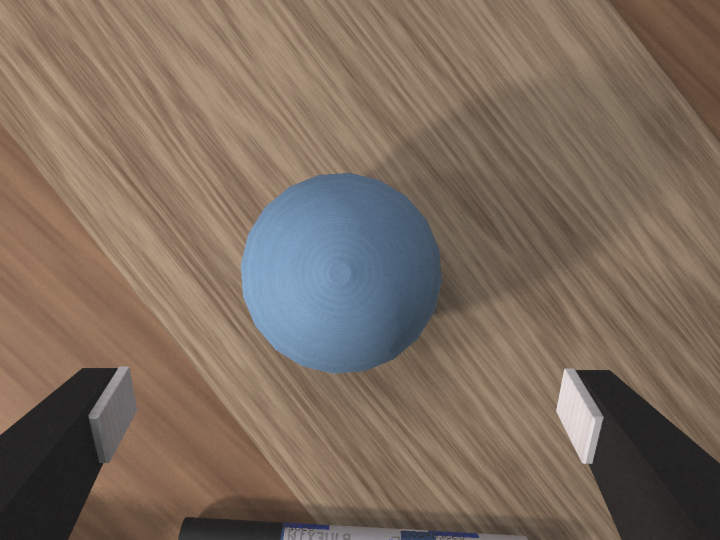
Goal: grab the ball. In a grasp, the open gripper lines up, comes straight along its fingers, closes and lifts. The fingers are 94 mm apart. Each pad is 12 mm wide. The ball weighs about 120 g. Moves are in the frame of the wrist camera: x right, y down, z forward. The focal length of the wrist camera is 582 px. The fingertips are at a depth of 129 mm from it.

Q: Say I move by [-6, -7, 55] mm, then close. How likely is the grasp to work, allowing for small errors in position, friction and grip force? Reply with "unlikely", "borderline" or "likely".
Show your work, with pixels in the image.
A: Open fingertips: [183, 329] and [480, 331]
Their height above the table: 62 mm
Way in: clear.
The fingers overlap it by 4 mm from their tips.
They meet a corner or a slope.
That's too steep for friction to hold.
Answer: unlikely
